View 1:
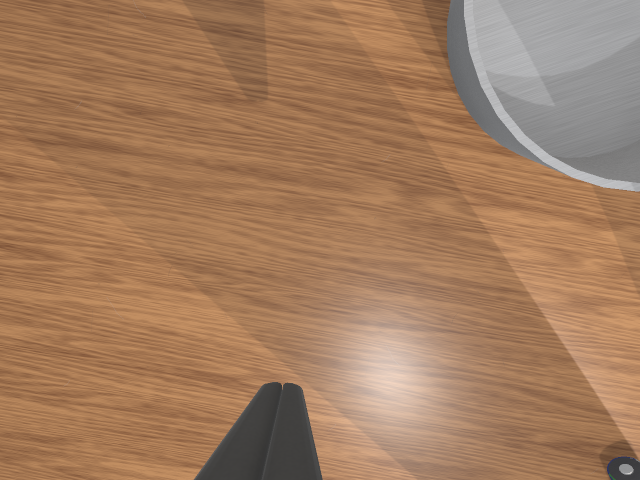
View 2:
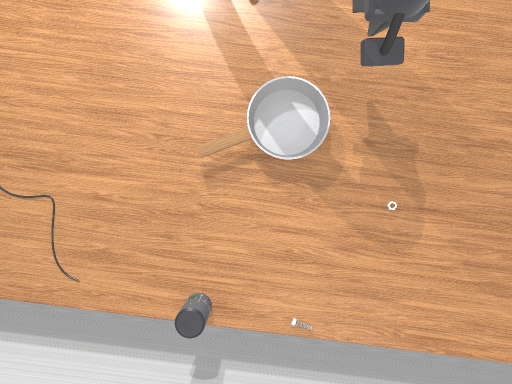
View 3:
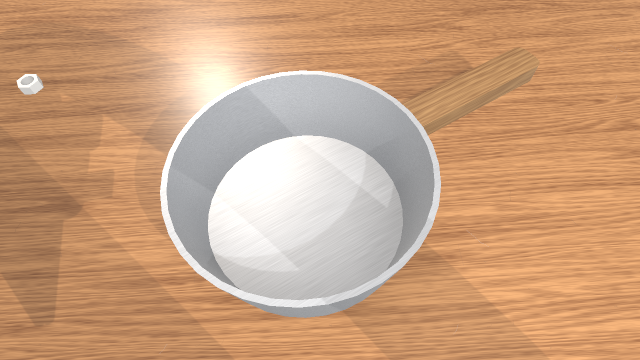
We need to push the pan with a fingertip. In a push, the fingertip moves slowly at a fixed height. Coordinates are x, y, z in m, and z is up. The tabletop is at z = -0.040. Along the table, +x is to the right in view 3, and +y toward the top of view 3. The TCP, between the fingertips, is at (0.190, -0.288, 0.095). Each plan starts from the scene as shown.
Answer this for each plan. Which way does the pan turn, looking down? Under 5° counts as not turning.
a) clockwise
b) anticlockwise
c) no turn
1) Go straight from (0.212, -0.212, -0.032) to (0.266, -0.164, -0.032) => c
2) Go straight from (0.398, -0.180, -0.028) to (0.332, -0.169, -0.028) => a
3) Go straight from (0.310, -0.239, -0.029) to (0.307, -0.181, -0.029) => c
